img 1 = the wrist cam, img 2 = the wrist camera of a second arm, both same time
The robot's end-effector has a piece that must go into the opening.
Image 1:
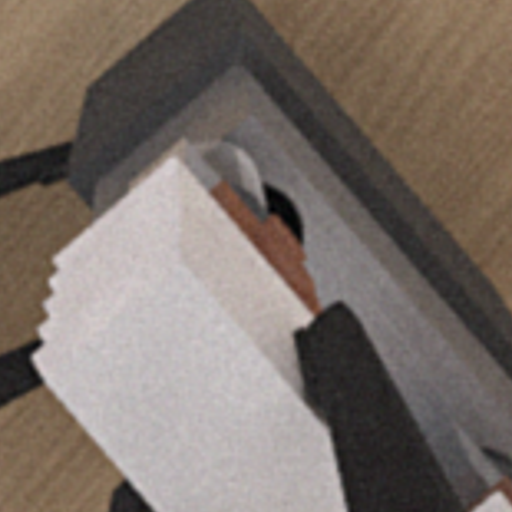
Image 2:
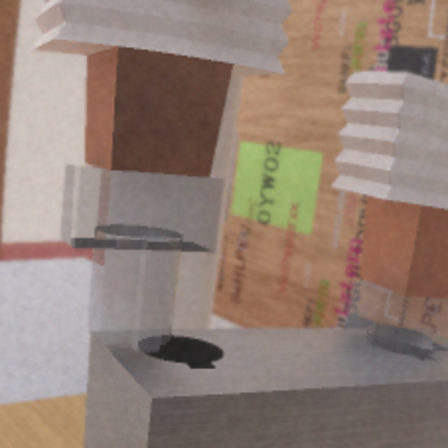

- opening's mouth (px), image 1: (251, 234)
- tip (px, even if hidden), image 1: (210, 187)
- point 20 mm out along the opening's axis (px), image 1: (259, 276)
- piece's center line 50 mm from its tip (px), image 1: (223, 300)
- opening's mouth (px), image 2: (181, 348)
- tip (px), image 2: (129, 334)
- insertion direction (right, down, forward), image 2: [-0.11, 0.93, 0.36]
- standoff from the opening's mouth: 3.6 mm
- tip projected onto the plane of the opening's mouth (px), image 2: (127, 349)
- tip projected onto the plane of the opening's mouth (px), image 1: (210, 181)
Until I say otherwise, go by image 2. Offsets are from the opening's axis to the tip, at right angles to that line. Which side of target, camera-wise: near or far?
Near.
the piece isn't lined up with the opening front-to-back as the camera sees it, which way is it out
forward, toward the camera
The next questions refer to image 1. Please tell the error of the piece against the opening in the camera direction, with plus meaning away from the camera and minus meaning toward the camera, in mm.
-11.7 mm
